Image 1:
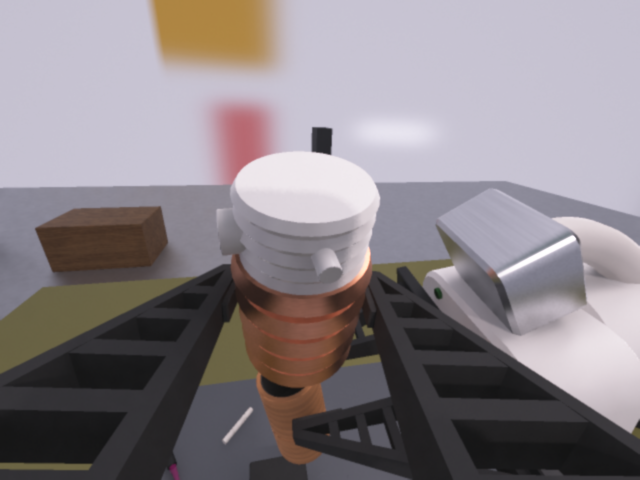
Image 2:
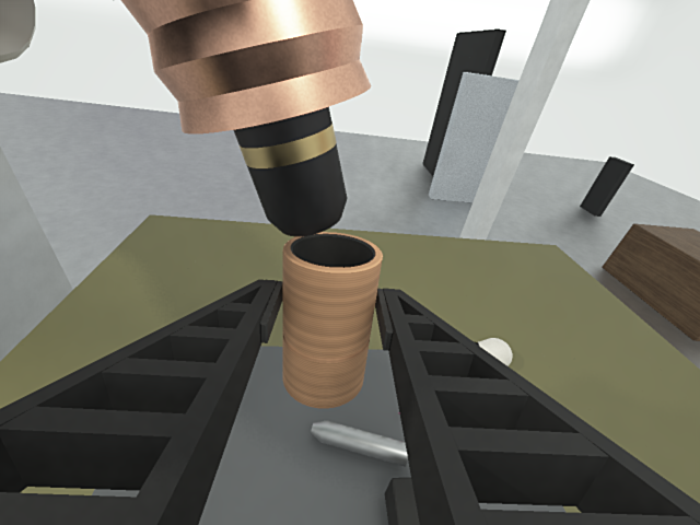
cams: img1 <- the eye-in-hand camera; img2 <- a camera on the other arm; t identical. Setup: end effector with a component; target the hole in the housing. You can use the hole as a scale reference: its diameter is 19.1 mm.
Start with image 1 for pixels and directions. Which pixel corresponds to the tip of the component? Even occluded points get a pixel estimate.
[297, 365]
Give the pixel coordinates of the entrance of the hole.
[286, 372]
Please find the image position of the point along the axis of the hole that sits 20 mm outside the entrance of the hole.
[275, 333]
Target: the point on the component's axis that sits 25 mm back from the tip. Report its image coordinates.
[299, 326]
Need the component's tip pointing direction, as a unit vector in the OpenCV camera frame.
[-0.07, 0.75, 0.65]
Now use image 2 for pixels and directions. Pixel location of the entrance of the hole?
[333, 248]
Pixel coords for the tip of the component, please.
[310, 219]
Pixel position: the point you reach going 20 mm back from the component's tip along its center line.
[281, 117]
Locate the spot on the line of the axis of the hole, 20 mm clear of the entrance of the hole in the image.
[340, 160]
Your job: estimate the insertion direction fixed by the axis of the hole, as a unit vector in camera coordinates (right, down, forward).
[-0.09, 0.90, 0.42]
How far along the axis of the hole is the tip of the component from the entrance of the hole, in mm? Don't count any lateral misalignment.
8.3 mm
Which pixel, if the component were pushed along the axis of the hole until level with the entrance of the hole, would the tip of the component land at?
[309, 255]
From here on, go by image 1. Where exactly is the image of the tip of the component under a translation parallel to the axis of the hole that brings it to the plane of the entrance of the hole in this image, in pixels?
[301, 381]
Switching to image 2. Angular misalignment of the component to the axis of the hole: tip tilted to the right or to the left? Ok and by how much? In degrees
Right, 16.2 degrees
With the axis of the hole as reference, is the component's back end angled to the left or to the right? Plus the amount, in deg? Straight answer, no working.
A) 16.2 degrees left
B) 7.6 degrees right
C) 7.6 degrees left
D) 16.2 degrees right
A
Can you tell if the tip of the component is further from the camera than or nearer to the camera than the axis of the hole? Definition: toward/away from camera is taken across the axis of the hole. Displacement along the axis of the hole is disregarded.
Nearer
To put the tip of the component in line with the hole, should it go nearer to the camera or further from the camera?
Further
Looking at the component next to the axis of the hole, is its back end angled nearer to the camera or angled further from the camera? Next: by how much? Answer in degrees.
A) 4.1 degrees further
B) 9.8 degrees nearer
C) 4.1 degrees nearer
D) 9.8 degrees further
B
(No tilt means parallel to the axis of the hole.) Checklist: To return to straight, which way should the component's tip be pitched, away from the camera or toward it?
The tip should be pitched 9.8° toward the camera.
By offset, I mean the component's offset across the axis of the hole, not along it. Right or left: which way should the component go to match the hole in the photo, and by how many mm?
Right, 5.4 mm
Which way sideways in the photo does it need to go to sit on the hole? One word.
right
